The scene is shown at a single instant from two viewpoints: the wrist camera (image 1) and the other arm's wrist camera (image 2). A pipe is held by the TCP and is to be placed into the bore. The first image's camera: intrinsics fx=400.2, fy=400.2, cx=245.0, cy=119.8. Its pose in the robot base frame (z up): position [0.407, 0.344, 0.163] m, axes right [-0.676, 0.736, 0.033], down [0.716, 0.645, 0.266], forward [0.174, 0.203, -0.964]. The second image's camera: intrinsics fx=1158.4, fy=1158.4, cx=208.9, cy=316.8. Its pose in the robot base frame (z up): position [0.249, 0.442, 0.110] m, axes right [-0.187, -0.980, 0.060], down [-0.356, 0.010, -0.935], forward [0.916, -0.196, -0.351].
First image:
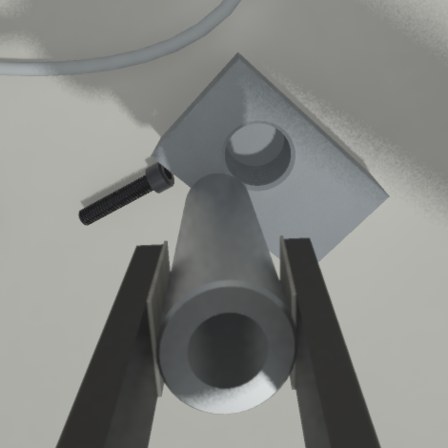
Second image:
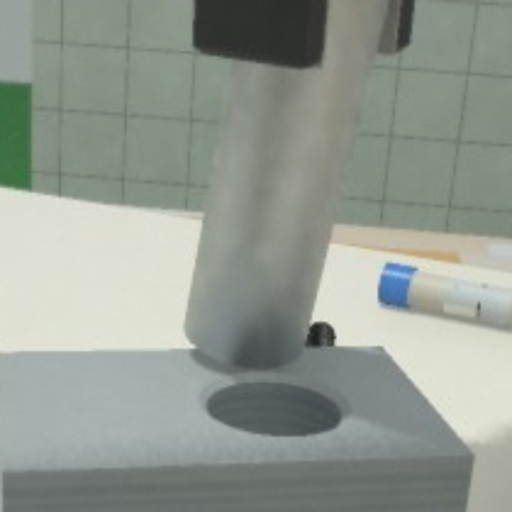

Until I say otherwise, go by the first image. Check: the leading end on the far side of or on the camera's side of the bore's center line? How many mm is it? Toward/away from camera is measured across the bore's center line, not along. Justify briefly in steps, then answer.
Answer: The first image: leading end at [218, 205], bore at [258, 156]
The second image: leading end at [244, 335], bore at [274, 402]
Let g be the gap along the axis, d the offset away from the first image's camera, and s the offset to the right in the first image
s ≈ -16.1 mm
In the first image it looks 15.7 mm out along the axis: 0.36 g + 0.92 d + 0.14 s = 15.7
In the second image it looks 13.1 mm out along the axis: 0.91 g + 0.21 d - 0.36 s = 13.1
Solving: g = 3.9 mm, d = 18.0 mm
Final answer: Far side, 18.0 mm

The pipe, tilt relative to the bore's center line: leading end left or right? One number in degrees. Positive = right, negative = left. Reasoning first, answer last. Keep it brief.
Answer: Leading end at [218, 205]
50 mm back along its center line: [222, 263]
If it were straight, that would be at [211, 294]
The difference has a component of 11.7 px right
At about 3.82 px/mm, that's 11.7 / 3.82 = 3.1 mm
Its rear end leans asin(3.1 / 50) = 4° that way, so its leading end points left
Final answer: -4

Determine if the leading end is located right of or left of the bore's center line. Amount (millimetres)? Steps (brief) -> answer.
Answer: Leading end at [218, 205], bore at [258, 156]
Gap along the axis ≈ 4.0 mm
Pushed straight in, it lands at [218, 200]
Its miss has a component of 41.4 px left
Scale that way ≈ 2.57 px/mm
Offset = 41.4 / 2.57 = 16.1 mm
Final answer: Left, 16.1 mm

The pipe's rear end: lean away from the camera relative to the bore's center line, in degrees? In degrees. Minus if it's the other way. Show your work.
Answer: Leading end at [218, 205]
50 mm back along its center line: [222, 263]
If it were straight, that would be at [211, 294]
The difference has a component of 28.5 px towards the camera
At about 3.28 px/mm, that's 28.5 / 3.28 = 8.7 mm
Its rear end leans asin(8.7 / 50) = 10° that way, so its leading end points away from the camera
Final answer: -10
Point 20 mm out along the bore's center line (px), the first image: [262, 177]
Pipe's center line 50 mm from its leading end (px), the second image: [293, 104]
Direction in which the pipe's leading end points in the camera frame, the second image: [-0.17, 0.86, 0.48]
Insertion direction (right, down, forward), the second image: [-0.06, 0.93, 0.35]
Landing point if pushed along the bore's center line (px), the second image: [242, 353]
